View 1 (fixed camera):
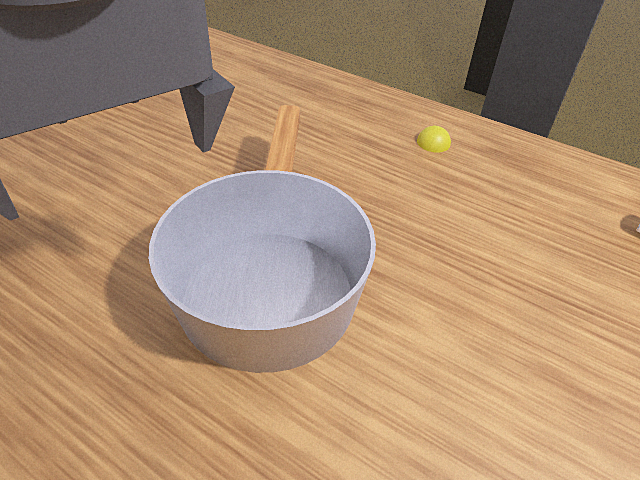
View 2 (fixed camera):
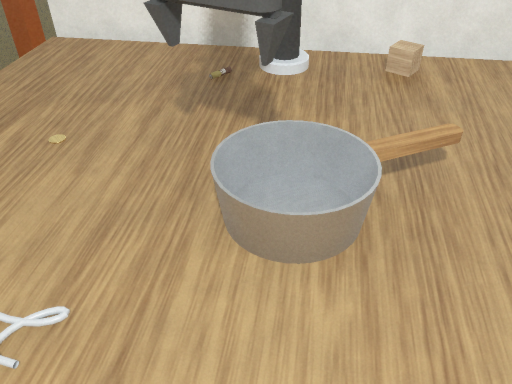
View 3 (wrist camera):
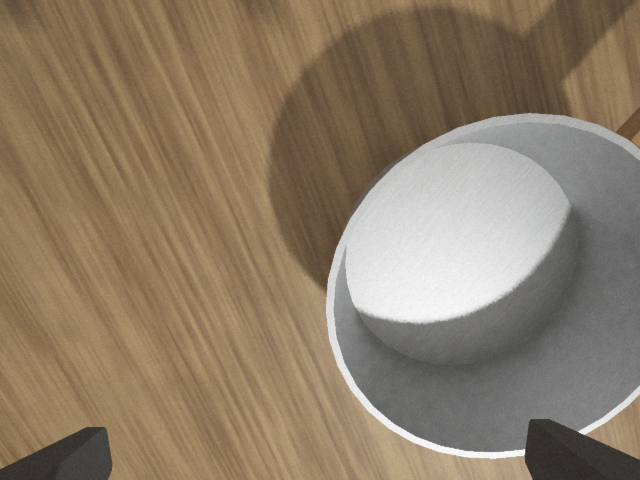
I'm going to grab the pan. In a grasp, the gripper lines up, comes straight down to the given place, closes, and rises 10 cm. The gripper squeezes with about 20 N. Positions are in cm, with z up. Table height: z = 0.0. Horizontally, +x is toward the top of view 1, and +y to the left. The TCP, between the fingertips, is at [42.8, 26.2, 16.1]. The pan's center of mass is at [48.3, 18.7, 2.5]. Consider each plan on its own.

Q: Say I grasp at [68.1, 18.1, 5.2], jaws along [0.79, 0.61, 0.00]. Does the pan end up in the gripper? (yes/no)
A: no

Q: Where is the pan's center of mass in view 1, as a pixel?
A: [267, 270]

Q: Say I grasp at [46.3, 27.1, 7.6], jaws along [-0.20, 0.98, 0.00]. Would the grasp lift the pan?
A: No.

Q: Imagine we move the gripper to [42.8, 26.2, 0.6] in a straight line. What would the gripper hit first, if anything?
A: The pan

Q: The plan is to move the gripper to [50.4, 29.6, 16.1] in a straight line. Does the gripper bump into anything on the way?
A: No.

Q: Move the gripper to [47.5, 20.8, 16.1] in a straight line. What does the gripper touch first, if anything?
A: Nothing
